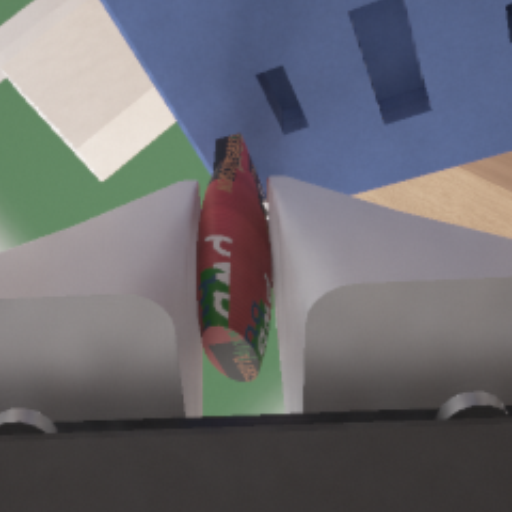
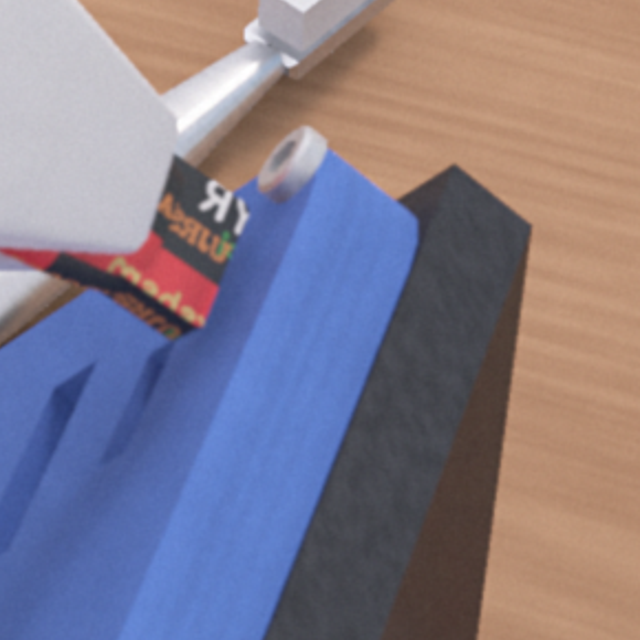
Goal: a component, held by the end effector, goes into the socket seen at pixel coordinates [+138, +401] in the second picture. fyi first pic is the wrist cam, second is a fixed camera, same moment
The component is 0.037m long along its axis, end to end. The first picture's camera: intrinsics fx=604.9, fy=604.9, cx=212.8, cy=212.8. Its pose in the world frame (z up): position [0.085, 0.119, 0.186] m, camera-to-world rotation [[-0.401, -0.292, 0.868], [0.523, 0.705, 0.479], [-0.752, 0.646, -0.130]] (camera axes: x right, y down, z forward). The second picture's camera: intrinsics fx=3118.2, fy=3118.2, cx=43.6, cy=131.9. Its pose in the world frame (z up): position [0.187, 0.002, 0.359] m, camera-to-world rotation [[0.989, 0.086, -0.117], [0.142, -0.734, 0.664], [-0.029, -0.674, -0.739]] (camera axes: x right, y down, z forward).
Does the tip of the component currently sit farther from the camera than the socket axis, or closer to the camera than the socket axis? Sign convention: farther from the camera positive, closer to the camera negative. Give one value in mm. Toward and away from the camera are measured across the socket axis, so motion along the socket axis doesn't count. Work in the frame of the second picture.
-3.6
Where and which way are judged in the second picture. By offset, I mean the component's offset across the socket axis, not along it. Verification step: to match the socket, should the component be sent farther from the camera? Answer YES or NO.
YES
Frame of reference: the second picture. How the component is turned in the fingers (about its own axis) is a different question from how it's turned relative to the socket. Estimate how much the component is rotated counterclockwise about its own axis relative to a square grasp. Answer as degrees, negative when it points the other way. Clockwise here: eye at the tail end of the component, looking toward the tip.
+17
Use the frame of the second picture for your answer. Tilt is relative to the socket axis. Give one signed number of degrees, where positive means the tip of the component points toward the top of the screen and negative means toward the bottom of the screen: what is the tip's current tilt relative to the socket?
3
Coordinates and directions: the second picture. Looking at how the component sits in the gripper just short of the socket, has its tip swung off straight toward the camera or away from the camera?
Its tip has swung 3° away from the camera.
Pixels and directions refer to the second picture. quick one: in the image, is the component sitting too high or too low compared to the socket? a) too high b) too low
a
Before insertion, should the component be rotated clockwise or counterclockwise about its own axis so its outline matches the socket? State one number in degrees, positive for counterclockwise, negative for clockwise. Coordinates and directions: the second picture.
+5
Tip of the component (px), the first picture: (240,163)
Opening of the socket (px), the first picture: (283,101)
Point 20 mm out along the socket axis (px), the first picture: (290,194)
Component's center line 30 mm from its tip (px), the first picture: (233,311)
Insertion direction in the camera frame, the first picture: [0.03, -0.74, 0.67]
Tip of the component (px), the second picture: (213,275)
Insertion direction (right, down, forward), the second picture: [0.77, 0.60, 0.22]
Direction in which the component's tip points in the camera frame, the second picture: [0.79, 0.55, 0.26]
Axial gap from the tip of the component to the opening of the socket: 2.5 mm
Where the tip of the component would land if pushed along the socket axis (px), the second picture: (236,293)
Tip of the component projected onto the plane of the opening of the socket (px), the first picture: (240,152)
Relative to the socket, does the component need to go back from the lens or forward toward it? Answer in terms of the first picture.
Forward toward the lens, 10.1 mm.
